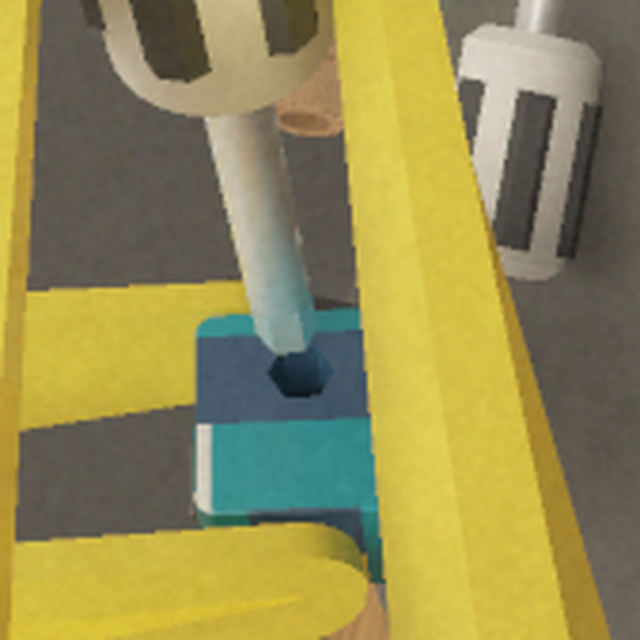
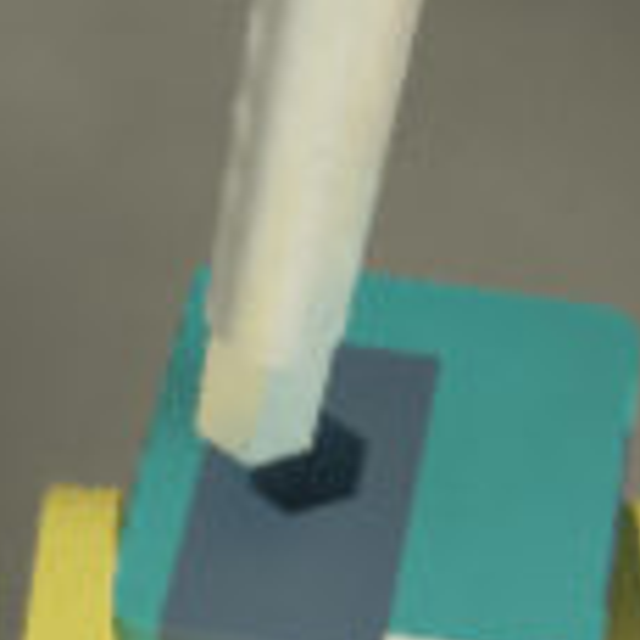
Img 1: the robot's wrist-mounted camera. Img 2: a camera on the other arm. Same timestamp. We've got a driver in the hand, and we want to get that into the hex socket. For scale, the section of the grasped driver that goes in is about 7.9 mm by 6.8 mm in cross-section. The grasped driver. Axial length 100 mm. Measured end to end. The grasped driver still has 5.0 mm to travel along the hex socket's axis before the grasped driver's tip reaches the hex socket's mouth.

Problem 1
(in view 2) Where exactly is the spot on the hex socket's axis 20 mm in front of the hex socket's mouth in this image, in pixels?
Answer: (304, 234)

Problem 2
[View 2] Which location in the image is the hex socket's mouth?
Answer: (302, 460)

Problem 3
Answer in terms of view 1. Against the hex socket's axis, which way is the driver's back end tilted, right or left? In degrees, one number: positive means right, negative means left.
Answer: -1.9

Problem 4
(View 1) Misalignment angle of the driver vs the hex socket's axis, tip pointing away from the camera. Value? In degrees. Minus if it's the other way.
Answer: 7.5

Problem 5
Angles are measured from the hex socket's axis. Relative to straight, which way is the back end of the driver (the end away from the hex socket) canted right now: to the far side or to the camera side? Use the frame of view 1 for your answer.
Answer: Camera side

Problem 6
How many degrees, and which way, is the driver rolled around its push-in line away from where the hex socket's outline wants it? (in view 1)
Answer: 5.3° counterclockwise.

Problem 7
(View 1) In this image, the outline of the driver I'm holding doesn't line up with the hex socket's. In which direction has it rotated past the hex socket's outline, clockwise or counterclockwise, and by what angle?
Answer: Counterclockwise, 5.3°.

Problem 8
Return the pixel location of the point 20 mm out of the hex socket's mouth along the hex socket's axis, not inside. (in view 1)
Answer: (285, 270)

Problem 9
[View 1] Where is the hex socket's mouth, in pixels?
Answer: (300, 371)

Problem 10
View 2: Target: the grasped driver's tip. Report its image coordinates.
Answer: (255, 417)

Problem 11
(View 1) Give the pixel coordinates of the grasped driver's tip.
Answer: (287, 330)

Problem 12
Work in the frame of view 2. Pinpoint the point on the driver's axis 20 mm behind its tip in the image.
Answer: (299, 193)

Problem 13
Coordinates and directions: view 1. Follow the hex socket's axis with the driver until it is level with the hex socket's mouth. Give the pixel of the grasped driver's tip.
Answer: (290, 354)

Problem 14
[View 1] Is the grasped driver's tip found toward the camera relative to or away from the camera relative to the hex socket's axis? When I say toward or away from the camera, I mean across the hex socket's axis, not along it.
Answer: Away

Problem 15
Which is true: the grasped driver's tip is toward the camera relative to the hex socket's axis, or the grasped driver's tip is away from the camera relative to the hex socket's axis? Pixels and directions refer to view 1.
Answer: Away

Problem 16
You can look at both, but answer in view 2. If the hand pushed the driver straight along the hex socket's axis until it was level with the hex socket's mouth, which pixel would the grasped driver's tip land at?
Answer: (255, 468)

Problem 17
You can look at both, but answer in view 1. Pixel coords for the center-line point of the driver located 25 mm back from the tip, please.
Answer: (263, 221)

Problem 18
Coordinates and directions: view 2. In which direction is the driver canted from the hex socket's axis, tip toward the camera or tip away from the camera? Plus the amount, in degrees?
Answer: Away, 2.8 deg

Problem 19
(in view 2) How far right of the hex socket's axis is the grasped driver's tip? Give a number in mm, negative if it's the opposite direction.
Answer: -3
